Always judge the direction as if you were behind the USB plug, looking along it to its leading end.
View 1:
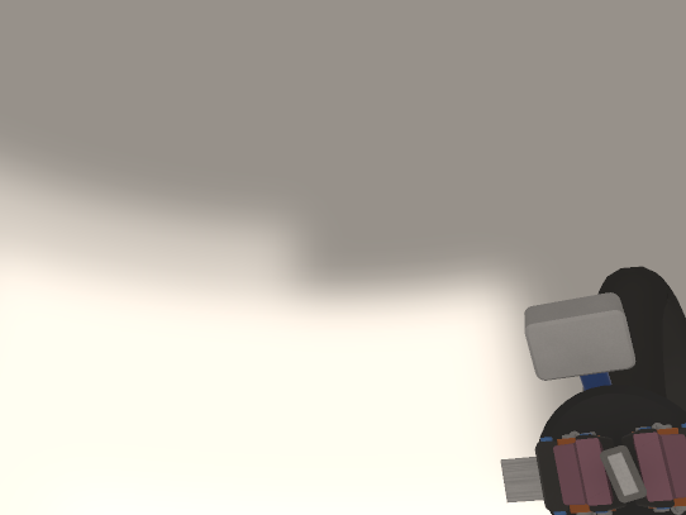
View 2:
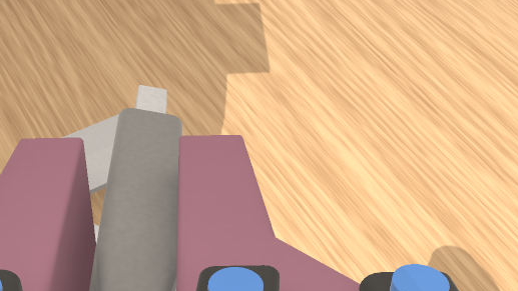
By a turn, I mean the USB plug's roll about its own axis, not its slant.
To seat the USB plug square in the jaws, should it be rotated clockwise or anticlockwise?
Anticlockwise
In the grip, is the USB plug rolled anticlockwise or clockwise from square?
Clockwise
